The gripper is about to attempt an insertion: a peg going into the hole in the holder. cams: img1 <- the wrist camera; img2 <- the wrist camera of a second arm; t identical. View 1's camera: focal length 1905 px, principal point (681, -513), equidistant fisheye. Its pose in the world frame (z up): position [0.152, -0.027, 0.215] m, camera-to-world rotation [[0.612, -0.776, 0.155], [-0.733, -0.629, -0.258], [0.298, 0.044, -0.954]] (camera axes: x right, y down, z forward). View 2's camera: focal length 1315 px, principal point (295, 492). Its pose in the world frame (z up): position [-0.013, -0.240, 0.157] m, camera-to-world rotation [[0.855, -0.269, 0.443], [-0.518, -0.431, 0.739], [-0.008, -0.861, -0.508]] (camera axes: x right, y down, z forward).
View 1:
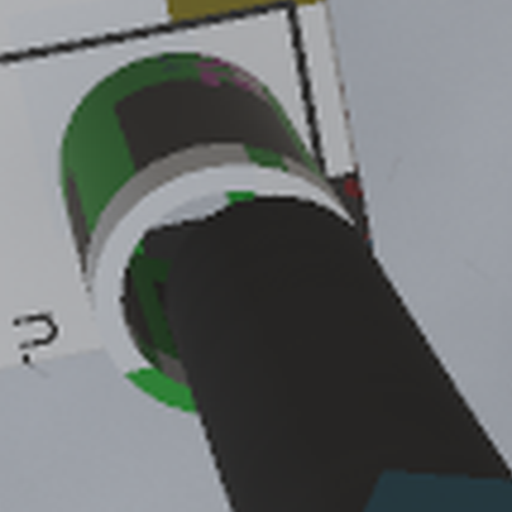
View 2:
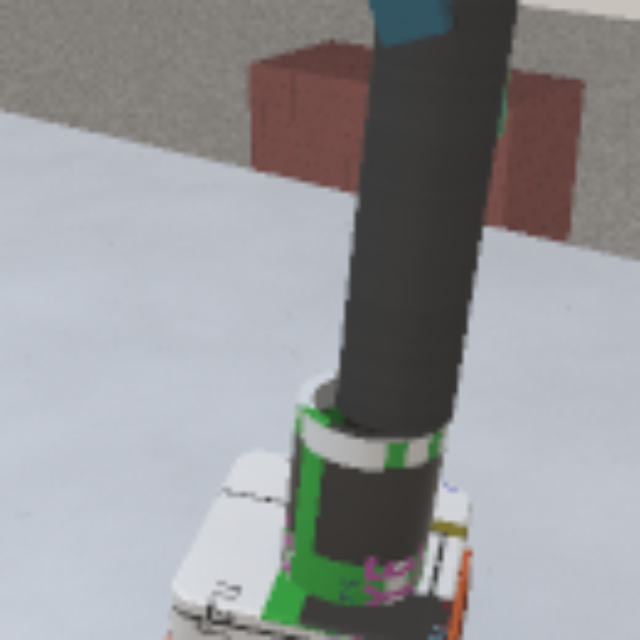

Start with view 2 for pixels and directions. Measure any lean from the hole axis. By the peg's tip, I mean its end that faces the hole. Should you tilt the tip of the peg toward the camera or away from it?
away
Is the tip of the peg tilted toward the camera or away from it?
toward
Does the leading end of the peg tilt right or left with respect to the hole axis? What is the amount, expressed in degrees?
right, 1°
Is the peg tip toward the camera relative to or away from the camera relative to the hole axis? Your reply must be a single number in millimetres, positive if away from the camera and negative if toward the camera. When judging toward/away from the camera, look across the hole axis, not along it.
-0.9
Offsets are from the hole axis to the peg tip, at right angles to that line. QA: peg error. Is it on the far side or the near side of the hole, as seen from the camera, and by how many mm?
Near side, 0.9 mm
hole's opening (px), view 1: (233, 294)
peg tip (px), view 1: (272, 294)
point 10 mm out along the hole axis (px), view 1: (255, 344)
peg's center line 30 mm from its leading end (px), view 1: (347, 452)
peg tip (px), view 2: (394, 406)
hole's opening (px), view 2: (374, 403)
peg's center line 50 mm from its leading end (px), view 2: (436, 93)
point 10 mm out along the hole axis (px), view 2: (382, 347)
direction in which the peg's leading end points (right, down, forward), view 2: [-0.08, 0.86, 0.50]
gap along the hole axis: 0.5 mm
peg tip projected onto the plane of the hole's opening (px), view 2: (394, 408)
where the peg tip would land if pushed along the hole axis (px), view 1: (271, 292)
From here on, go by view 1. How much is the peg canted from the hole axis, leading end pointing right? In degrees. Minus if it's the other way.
1
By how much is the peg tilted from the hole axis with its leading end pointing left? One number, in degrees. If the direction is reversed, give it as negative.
-1
